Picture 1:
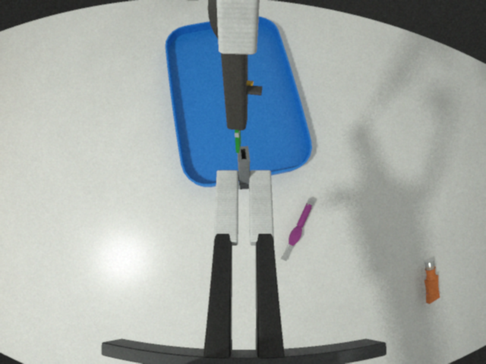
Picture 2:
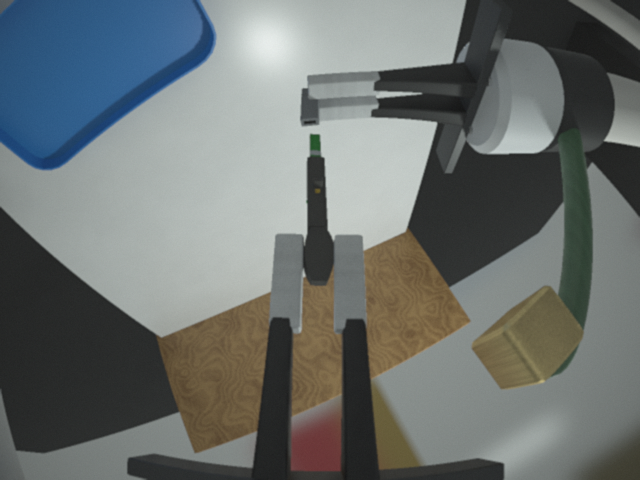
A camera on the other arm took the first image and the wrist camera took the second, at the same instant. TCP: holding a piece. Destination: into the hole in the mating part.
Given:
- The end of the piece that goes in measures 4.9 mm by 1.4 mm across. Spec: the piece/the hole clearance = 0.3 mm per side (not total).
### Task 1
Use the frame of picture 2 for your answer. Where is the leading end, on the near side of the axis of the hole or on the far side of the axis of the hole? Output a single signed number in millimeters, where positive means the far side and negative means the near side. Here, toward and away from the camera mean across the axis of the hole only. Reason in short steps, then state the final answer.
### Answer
Picture 2: leading end at [314, 134], hole at [309, 122]
Picture 1: leading end at [238, 148], hole at [243, 153]
Let g be the gap along the axis, d the offset away from picture 2's camera, and s the offset to the right in picture 2
s ≈ 2.3 mm
In picture 2 it looks 5.6 mm out along the axis: 0.7 g + 0.72 d - 0.01 s = 5.6
In picture 1 it looks -2.0 mm across the axis (right is positive): -1.0 d - 0.07 s = -2.0
Solving: g = 6.1 mm, d = 1.8 mm
=> 1.8
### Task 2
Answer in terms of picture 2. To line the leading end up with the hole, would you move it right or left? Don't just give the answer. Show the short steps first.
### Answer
Leading end at [314, 134], hole at [309, 122]
Gap along the axis ≈ 6.2 mm
Pushed straight in, it lands at [314, 125]
Its miss has a component of 5.1 px right
Scale that way ≈ 2.19 px/mm
Offset = 5.1 / 2.19 = 2.3 mm
=> Left
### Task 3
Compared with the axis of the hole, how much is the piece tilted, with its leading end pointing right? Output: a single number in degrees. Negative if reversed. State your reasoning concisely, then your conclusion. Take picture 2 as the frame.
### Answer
Leading end at [314, 134]
50 mm back along its center line: [317, 233]
If it were straight, that would be at [314, 233]
The difference has a component of 3.0 px right
At about 2.7 px/mm, that's 3.0 / 2.7 = 1.1 mm
Its tail end leans asin(1.1 / 50) = 1° that way, so its leading end points left
=> -1
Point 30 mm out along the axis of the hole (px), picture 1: [242, 100]
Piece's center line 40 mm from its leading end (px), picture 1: [235, 65]
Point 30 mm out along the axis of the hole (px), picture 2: [309, 173]
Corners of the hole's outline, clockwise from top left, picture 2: [303, 121], [315, 120], [316, 123], [304, 124]
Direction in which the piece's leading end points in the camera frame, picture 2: [-0.03, -0.89, 0.45]
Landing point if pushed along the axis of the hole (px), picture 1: [238, 158]
